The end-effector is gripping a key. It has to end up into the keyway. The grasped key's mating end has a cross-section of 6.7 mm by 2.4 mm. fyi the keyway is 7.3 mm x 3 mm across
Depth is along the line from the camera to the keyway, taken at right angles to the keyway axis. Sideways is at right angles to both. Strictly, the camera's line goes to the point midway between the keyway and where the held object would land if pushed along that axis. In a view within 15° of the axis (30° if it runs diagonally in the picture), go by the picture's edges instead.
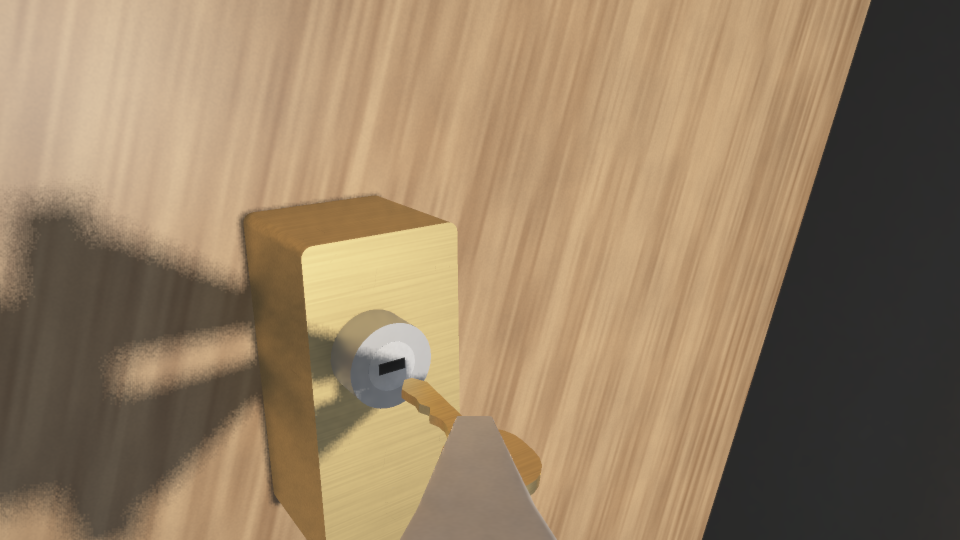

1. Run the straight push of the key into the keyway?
No. Swing the key's tail end 6° toward the top of the picture and 6° to the near side, pivoting on its tip. Shift the key 0.0010 m toward the top of the picture and 0.0019 m to the near side. Then guide it straight in.
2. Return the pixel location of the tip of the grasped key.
(407, 383)
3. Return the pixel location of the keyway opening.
(392, 366)
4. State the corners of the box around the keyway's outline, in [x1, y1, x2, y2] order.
[378, 356, 405, 375]
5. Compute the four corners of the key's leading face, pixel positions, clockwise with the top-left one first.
(404, 379), (411, 377), (411, 386), (403, 388)
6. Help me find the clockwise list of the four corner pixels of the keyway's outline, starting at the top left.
(378, 364), (405, 356), (405, 367), (379, 375)
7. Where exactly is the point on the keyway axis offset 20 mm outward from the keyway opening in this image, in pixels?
(436, 398)
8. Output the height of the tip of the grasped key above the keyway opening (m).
0.0063
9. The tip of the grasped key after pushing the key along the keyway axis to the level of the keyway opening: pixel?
(394, 373)
